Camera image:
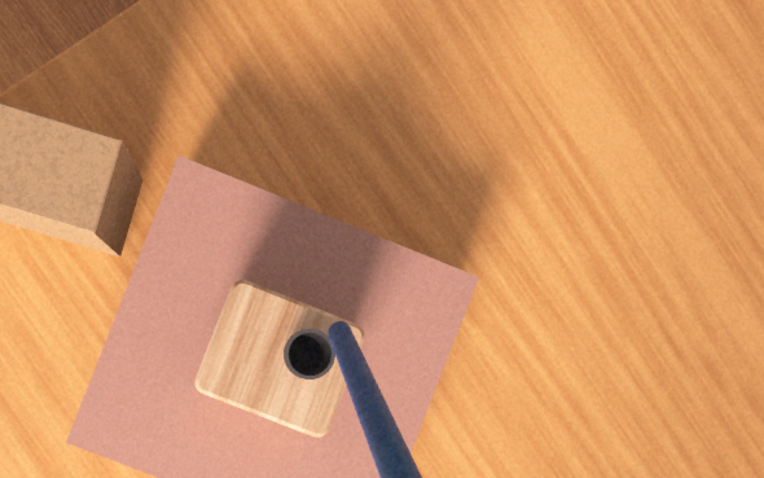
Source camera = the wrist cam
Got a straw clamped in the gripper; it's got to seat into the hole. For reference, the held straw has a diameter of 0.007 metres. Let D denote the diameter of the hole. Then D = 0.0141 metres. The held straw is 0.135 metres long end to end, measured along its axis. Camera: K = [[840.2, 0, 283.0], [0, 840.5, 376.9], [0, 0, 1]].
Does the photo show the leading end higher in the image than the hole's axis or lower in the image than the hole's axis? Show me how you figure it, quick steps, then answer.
Leading end at (339,332), hole at (309,354)
Gap along the axis ≈ 24.0 mm
Pushed straight in, it lands at (330,335)
Its miss has a component of 19.2 px toward the top of the picture
Scale that way ≈ 3.09 px/mm
Offset = 19.2 / 3.09 = 6.2 mm
Final answer: Higher
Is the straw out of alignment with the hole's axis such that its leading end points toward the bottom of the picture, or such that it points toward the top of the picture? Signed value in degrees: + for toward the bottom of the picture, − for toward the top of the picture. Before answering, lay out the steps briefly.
Leading end at (339,332)
50 mm back along its center line: (362,385)
If it were straight, that would be at (365,325)
The difference has a component of 60.2 px toward the bottom of the picture
At about 4.21 px/mm, that's 60.2 / 4.21 = 14.3 mm
Its rear end leans asin(14.3 / 50) = 17° that way, so its leading end points toward the top of the picture
Final answer: -17
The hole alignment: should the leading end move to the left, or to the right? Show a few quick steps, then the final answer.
Leading end at (339,332), hole at (309,354)
Gap along the axis ≈ 24.0 mm
Pushed straight in, it lands at (330,335)
Its miss has a component of 20.7 px to the right
Scale that way ≈ 3.07 px/mm
Offset = 20.7 / 3.07 = 6.7 mm
Final answer: Left
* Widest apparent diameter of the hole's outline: 43 px
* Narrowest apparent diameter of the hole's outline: 43 px
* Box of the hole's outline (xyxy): [288, 332, 331, 375]
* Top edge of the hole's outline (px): (310,332)
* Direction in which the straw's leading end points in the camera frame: [-0.04, -0.31, 0.95]
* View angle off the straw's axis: 16°
